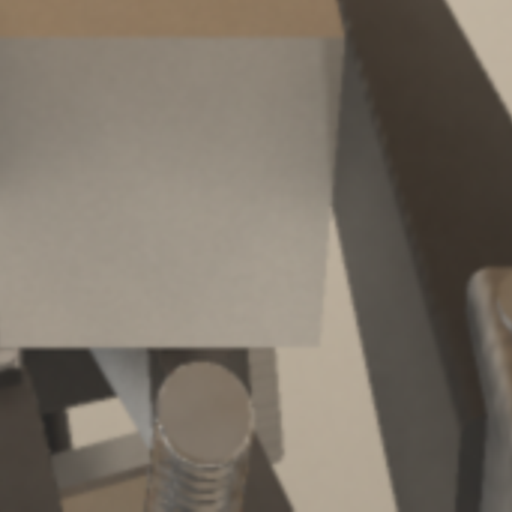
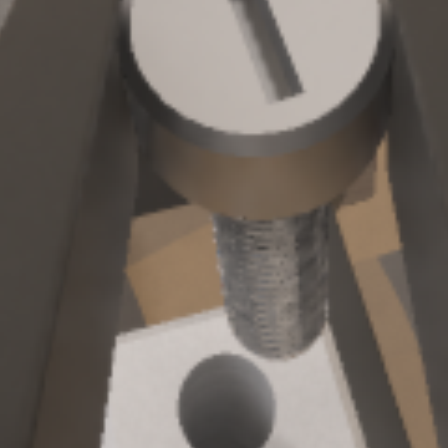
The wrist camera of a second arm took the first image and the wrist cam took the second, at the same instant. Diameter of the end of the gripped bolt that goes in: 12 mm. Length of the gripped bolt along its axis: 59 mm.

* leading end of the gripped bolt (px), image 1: (205, 409)
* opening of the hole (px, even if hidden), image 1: (160, 245)
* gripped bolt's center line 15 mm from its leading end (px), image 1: (193, 493)
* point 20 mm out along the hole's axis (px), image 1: (160, 366)
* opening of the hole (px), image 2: (226, 407)
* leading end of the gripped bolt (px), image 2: (277, 306)
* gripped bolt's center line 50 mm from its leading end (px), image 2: (258, 73)
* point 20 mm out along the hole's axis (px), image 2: (232, 348)
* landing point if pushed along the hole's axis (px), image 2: (264, 385)
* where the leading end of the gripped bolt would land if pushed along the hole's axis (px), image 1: (208, 255)
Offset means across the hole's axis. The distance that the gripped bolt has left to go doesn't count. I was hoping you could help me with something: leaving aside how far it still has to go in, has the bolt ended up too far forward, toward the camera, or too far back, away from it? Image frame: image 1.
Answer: forward
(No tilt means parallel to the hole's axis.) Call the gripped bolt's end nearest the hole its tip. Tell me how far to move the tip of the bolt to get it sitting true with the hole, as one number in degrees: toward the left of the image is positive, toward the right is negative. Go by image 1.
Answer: 5°
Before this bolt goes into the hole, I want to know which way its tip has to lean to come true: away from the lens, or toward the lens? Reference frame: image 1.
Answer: Toward the lens
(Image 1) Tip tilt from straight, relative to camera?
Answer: 2° away from the camera.
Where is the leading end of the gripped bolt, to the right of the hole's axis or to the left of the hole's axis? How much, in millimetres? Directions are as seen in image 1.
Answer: right, 5.3 mm
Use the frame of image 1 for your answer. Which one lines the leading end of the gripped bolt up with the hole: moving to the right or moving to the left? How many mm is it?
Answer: left, 5.3 mm
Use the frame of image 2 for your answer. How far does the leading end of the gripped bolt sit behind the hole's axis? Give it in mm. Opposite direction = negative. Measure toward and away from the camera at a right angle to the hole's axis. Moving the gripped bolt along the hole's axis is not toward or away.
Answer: +3.2
